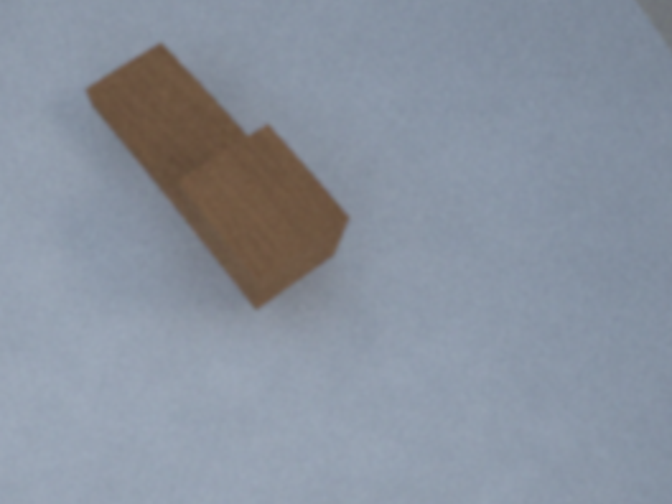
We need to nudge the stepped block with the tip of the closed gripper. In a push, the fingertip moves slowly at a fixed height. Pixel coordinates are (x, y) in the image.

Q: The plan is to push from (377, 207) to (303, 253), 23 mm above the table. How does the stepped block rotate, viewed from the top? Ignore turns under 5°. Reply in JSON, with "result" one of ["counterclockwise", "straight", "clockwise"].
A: {"result": "clockwise"}
